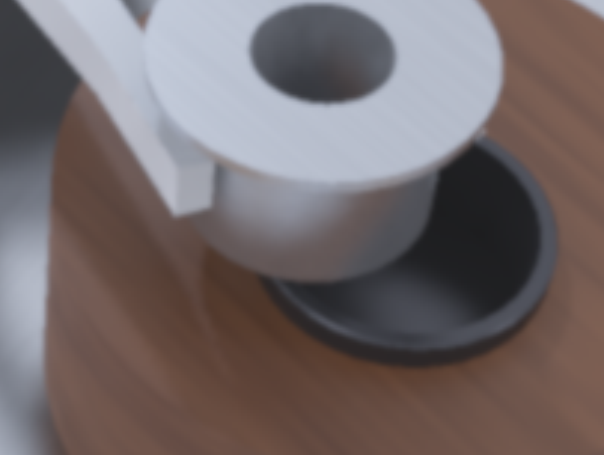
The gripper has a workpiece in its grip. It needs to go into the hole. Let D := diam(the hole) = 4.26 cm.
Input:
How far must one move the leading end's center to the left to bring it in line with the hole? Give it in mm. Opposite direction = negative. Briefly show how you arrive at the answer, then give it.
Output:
Leading end at (305, 188), hole at (406, 224)
Gap along the axis ≈ 4.2 mm
Pushed straight in, it lands at (302, 206)
Its miss has a component of 105.2 px to the left
Scale that way ≈ 6.41 px/mm
Offset = 105.2 / 6.41 = 16.4 mm
So: -16.4
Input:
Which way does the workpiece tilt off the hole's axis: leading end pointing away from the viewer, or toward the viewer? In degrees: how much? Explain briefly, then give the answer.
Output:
If it were straight, the workpiece would be seen about 42° from end-on
It's seen about 45° from end-on
Its top leans 45 - 42 = 3° away from the viewer, so its leading end points toward the viewer
So: toward, 3°
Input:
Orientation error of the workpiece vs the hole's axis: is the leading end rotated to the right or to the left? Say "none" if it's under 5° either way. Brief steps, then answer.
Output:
Leading end at (305, 188)
20 mm back along its center line: (317, 92)
If it were straight, that would be at (321, 99)
The difference has a component of 5.1 px to the left
At about 6.73 px/mm, that's 5.1 / 6.73 = 0.8 mm
Its top leans asin(0.8 / 20) = 2° that way, so its leading end points to the right
So: none
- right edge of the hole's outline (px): (540, 250)
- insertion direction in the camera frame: [-0.04, 0.52, 0.85]
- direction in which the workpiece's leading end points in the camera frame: [-0.02, 0.57, 0.82]
